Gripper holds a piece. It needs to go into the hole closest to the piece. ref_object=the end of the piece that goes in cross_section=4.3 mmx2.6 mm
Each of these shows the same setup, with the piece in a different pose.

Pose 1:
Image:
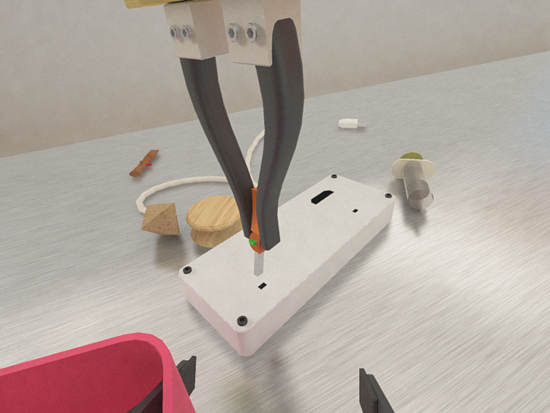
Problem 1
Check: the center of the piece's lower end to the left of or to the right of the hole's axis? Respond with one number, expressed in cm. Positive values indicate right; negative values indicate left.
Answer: -0.14

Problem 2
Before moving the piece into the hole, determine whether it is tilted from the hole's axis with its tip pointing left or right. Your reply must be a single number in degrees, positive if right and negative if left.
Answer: -7

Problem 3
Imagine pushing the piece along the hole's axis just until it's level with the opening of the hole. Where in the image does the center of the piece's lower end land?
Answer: (259, 287)

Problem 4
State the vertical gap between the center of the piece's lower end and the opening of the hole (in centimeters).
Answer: 1.05

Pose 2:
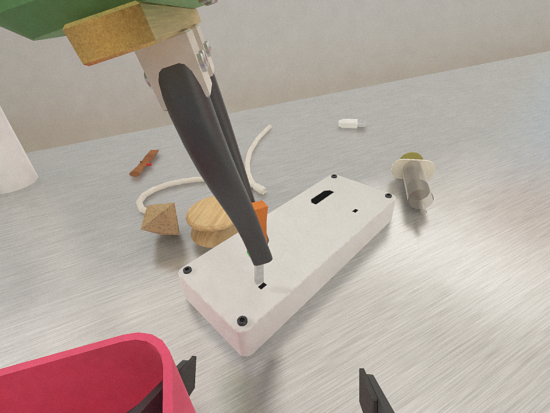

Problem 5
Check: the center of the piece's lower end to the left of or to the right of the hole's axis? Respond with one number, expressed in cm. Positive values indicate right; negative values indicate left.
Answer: -0.16

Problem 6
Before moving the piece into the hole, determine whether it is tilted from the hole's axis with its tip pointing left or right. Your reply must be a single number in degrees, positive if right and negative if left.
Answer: -4

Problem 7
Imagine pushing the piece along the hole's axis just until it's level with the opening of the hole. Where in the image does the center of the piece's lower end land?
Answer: (259, 286)

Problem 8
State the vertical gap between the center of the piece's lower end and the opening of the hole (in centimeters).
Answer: 0.36

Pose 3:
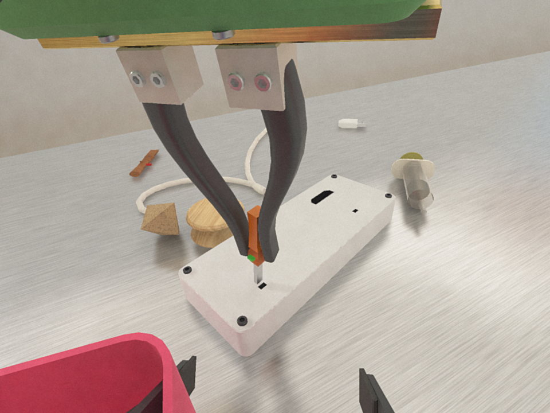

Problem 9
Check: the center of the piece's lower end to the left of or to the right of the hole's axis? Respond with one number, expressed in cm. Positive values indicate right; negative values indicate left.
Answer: -0.19

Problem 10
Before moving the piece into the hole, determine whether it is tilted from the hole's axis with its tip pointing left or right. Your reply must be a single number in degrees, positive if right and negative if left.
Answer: -4

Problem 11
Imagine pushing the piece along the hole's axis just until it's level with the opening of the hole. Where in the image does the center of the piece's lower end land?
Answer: (258, 284)

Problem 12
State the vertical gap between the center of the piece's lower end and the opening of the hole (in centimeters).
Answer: 0.25

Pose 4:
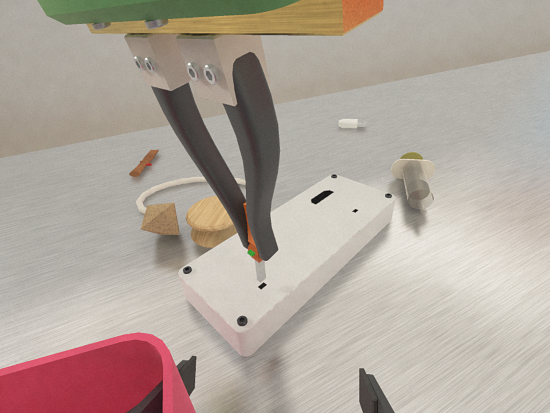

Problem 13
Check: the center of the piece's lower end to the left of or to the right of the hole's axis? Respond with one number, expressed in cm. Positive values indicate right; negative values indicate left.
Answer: 0.00

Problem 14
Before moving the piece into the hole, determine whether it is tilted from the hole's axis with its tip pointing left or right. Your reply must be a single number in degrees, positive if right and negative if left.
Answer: 0

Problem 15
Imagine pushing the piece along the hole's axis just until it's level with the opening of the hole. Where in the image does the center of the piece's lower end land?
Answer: (262, 285)

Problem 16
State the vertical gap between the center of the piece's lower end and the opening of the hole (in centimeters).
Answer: 0.52

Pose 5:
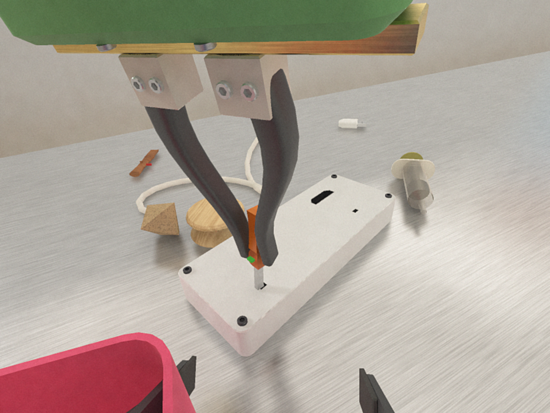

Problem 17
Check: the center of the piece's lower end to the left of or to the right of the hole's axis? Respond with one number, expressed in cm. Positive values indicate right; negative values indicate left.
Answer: -0.18

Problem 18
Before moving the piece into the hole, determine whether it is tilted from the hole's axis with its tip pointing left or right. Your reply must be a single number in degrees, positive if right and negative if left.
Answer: -3

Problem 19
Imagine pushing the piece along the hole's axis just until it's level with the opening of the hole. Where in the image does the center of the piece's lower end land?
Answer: (259, 287)

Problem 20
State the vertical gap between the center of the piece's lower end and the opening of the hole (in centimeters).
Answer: 0.06

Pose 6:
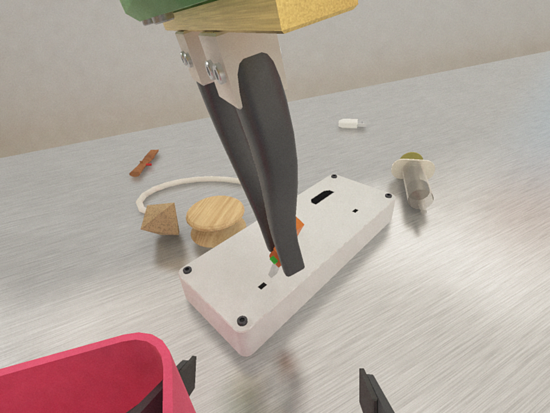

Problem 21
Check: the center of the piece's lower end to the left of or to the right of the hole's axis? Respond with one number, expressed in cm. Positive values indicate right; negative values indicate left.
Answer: 0.61

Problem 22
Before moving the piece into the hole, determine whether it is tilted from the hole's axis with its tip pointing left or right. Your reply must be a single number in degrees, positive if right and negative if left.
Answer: -12

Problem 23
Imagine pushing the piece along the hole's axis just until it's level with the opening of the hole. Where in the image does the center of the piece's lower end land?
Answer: (273, 282)

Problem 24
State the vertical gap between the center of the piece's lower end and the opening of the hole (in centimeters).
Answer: 0.64

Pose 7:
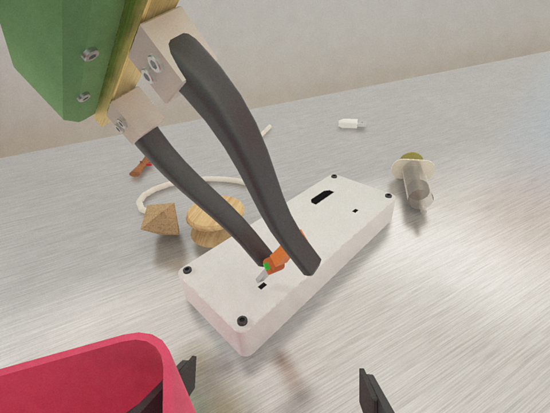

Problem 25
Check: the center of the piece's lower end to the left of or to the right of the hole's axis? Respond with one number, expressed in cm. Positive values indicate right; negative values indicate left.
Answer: -0.13

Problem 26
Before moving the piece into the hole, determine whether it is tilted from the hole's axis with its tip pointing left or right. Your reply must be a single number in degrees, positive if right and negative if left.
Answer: -22

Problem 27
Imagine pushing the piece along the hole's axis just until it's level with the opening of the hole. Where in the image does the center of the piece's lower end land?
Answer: (259, 284)

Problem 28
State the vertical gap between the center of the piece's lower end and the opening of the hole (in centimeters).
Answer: 0.34

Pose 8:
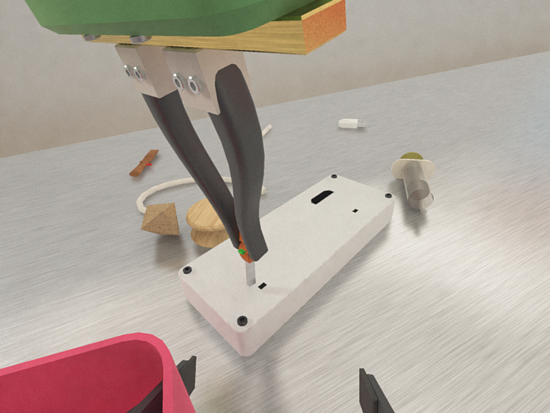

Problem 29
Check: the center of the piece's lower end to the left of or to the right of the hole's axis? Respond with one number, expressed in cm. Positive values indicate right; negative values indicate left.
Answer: -0.59

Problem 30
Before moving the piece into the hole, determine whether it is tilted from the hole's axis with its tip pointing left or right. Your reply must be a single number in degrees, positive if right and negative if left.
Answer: -3

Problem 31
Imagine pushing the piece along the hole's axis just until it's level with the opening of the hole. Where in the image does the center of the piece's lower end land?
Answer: (251, 287)

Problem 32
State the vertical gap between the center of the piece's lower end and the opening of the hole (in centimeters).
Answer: 0.30
